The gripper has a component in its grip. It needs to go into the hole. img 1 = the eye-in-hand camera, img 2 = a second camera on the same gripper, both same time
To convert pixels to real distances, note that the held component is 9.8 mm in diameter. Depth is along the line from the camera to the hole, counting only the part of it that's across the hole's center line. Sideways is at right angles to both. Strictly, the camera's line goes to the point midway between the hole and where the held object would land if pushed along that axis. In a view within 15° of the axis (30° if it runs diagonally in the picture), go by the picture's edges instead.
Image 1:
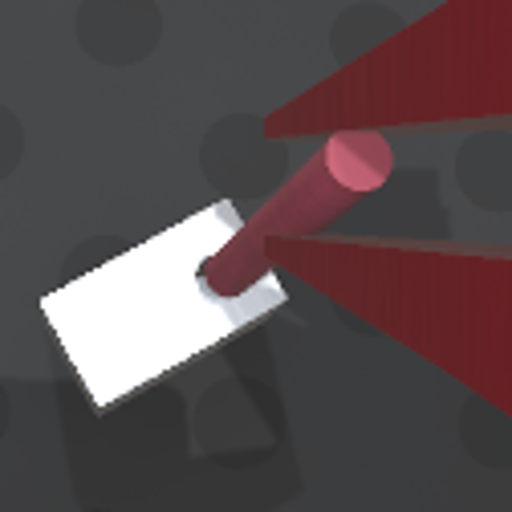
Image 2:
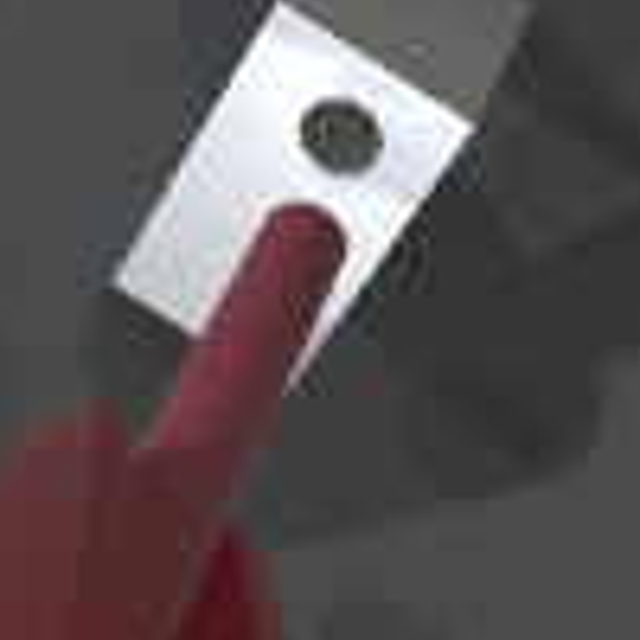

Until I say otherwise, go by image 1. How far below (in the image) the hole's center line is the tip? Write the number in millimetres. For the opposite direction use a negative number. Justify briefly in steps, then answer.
Tip at (228, 274), hole at (218, 276)
Gap along the axis ≈ 19.6 mm
Pushed straight in, it lands at (217, 290)
Its miss has a component of 13.9 px down in the image
Scale that way ≈ 4.51 px/mm
Offset = 13.9 / 4.51 = 3.1 mm
Answer: +3.1
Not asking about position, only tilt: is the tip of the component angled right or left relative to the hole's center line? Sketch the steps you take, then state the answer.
Tip at (228, 274)
50 mm back along its center line: (295, 214)
If it were straight, that would be at (263, 220)
The difference has a component of 31.6 px right
At about 6.01 px/mm, that's 31.6 / 6.01 = 5.3 mm
Its tail end leans asin(5.3 / 50) = 6° that way, so its tip points left
Answer: left
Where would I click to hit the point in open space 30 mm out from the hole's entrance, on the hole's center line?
(234, 249)
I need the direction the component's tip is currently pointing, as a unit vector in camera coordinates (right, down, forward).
[-0.27, 0.26, 0.93]
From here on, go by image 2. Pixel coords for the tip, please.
(303, 242)
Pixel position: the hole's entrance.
(340, 137)
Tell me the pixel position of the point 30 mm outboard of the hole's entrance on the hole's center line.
(259, 266)
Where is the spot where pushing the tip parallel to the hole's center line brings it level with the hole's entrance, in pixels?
(353, 159)
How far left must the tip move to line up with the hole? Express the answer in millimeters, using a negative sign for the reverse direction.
+2.6
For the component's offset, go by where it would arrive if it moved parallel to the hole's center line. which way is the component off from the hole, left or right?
right
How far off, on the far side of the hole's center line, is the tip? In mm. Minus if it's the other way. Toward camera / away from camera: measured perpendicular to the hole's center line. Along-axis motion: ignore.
+1.7
